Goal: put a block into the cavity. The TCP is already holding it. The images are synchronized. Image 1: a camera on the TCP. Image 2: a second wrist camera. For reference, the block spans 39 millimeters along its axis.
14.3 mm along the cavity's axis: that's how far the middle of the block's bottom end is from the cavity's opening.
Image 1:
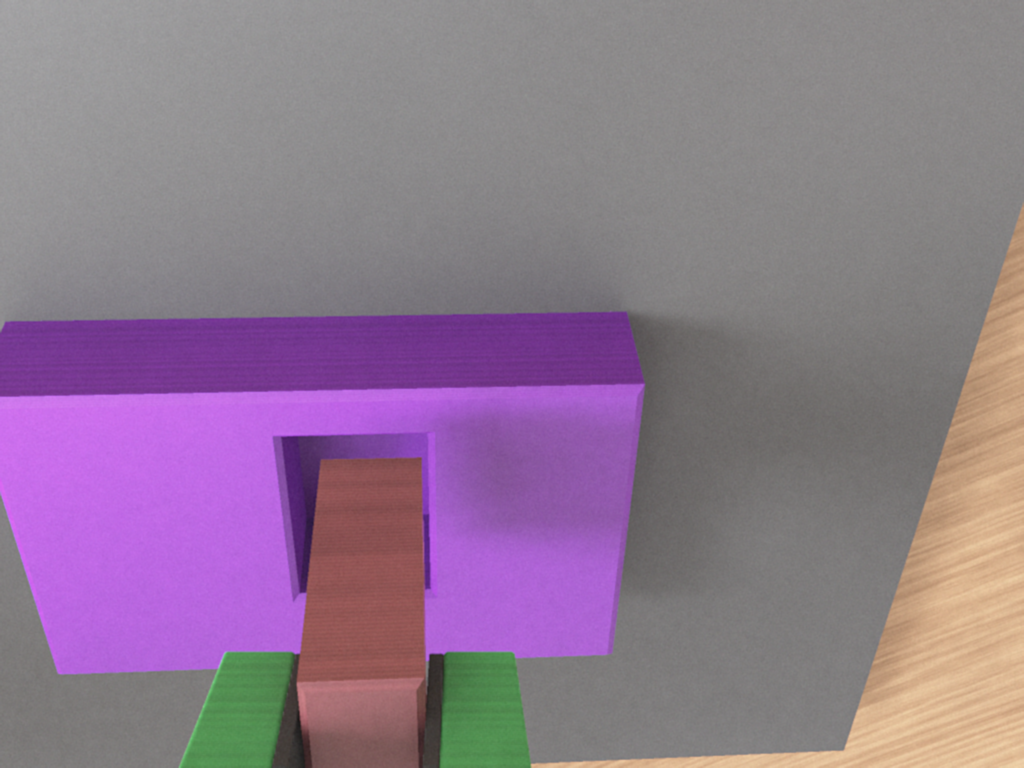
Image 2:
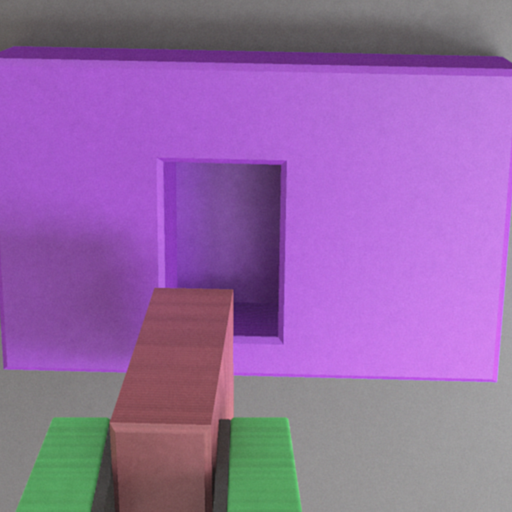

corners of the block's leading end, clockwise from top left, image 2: (160, 290), (228, 291), (229, 411), (164, 410)
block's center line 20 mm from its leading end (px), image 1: (371, 637)
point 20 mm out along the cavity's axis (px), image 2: (210, 293)
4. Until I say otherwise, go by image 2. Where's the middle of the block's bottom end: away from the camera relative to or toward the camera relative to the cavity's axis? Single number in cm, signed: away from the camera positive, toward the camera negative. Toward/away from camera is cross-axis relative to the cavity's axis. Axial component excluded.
1.3
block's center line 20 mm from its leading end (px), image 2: (180, 421)
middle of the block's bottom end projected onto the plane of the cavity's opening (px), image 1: (377, 457)
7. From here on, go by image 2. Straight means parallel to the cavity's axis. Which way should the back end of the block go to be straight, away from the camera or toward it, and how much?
Toward the camera, 6 degrees.
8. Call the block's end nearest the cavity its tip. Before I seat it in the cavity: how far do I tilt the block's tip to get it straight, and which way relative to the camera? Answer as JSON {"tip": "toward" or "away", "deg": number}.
{"tip": "away", "deg": 6}
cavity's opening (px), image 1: (360, 522)
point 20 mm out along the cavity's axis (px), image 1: (355, 627)
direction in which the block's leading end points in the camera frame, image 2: [0.02, -0.36, 0.93]
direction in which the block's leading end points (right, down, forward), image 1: [-0.07, -0.53, 0.84]
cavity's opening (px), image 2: (221, 253)
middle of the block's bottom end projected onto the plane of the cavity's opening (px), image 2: (204, 319)
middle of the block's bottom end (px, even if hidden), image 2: (195, 352)
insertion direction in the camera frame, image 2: [0.02, -0.26, 0.96]
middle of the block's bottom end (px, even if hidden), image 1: (375, 529)
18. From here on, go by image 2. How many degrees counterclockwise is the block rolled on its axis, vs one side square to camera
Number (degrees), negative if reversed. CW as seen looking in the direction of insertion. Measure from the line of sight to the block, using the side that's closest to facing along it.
12
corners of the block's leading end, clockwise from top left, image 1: (328, 460), (415, 458), (418, 593), (338, 595)
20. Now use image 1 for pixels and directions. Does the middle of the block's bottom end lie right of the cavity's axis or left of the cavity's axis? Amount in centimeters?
0.2 cm right
